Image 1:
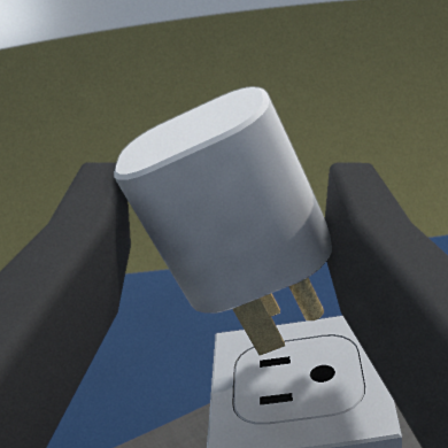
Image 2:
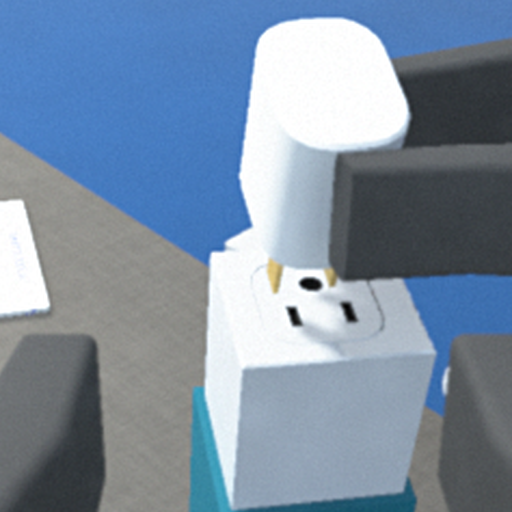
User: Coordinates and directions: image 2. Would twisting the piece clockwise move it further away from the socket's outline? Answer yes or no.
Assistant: No
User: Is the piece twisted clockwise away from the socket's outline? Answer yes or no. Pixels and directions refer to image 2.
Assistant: No
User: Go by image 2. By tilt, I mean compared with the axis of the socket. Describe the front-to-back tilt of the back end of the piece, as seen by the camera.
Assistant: Leaning toward the camera
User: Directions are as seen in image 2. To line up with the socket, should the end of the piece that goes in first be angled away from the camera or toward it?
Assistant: toward
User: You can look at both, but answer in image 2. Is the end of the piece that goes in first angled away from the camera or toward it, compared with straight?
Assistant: away
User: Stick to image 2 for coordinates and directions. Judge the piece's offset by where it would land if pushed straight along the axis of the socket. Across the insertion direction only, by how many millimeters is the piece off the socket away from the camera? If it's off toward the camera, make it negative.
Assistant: -1.5 mm
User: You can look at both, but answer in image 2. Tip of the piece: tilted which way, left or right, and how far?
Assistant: 4° to the left
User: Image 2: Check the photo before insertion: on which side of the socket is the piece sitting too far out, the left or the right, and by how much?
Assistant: The left, 5.9 mm
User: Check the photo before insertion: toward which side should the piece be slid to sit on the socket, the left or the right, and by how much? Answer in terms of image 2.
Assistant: The right, 5.9 mm
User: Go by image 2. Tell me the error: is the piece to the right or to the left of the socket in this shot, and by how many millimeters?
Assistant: To the left, 5.9 millimeters
